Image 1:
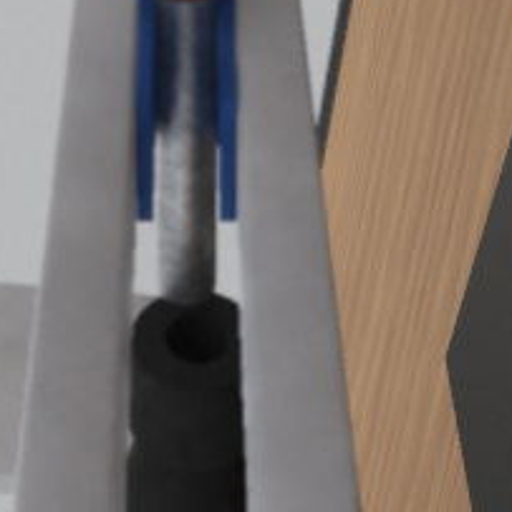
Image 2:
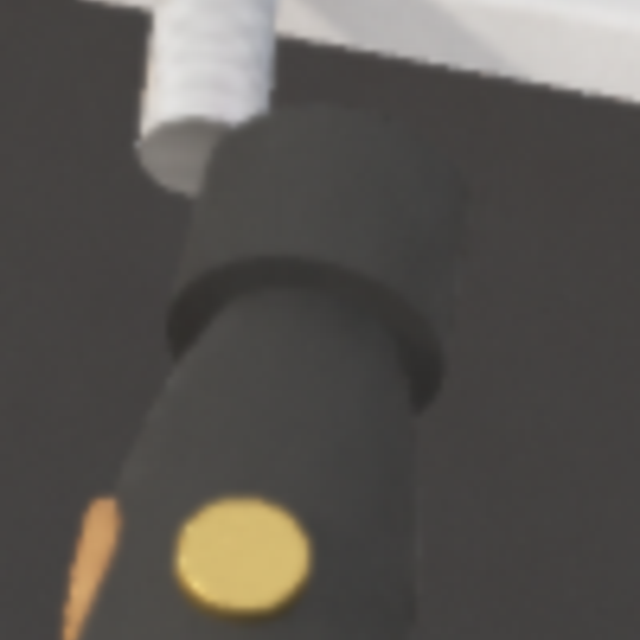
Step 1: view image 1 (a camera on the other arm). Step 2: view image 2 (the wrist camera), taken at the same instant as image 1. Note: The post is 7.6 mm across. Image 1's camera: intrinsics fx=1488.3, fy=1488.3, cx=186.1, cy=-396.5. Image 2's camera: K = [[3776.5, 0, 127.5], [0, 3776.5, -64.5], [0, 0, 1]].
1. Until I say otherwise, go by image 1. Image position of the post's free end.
(186, 284)

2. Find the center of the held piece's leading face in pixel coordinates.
(196, 337)

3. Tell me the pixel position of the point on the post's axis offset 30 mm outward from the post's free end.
(186, 486)

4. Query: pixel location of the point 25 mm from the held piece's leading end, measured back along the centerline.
(187, 493)

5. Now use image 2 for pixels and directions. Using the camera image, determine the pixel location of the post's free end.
(201, 156)

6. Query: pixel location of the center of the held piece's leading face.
(338, 193)

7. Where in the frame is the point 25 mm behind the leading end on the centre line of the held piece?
(265, 529)

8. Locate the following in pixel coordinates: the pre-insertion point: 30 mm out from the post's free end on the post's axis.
(157, 582)

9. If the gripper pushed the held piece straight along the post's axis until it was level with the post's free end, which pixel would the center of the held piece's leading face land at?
(339, 179)

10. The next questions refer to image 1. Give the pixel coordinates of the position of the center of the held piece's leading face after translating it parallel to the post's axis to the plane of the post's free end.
(196, 330)

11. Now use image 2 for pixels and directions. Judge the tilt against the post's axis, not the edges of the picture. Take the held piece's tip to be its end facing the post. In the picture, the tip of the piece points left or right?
right

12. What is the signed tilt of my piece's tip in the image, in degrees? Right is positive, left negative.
6°

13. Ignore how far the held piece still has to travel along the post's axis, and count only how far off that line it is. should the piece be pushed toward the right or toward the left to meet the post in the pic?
toward the left

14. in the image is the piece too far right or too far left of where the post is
too far right

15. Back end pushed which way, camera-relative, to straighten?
Away from the camera.

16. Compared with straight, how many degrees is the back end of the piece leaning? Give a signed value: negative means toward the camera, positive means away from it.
-2°

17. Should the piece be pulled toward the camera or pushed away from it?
pulled

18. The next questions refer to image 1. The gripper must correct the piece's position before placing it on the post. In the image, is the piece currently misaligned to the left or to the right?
To the right
